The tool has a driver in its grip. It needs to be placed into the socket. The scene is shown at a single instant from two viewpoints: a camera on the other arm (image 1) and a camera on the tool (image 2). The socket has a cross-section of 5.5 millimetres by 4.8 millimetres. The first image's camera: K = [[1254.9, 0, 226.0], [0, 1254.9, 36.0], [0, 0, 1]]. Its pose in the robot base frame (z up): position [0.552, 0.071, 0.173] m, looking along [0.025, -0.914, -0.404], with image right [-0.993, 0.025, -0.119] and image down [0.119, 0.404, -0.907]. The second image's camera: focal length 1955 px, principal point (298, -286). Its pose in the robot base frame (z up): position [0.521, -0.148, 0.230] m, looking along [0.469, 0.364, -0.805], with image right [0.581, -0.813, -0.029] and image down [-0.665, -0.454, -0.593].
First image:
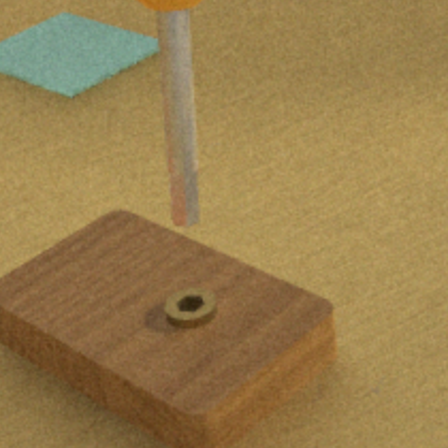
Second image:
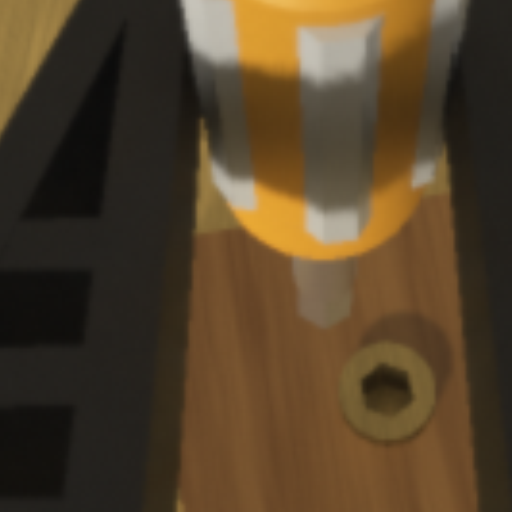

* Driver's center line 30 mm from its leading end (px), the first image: (175, 55)

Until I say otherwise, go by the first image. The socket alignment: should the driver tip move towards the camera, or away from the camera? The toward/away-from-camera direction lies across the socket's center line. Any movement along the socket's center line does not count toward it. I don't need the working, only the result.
Away

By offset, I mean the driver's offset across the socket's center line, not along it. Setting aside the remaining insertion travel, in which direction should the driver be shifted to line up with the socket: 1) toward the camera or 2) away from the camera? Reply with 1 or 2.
2
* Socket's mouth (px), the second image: (387, 390)

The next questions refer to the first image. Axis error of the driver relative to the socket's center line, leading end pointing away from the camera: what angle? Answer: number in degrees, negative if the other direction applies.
-4
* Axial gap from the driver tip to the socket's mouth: 20.7 mm
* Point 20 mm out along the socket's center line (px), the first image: (175, 208)
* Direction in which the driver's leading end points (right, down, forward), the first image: [0.05, 0.94, 0.34]
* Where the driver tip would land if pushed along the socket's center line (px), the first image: (201, 320)
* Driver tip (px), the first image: (185, 221)

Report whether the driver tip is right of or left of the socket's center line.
Right

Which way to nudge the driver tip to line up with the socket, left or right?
Left

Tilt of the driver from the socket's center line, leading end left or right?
Left
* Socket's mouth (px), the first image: (190, 303)

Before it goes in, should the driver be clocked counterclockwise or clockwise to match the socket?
counterclockwise
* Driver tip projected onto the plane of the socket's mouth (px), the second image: (328, 374)
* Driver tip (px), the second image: (324, 300)
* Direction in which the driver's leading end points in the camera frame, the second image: [0.01, 0.51, 0.86]
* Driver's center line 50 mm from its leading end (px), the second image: (322, 115)
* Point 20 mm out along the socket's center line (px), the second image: (388, 320)

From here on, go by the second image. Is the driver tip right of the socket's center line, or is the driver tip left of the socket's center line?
Left

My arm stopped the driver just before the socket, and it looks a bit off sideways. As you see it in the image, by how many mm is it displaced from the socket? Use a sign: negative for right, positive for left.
+5.6 mm
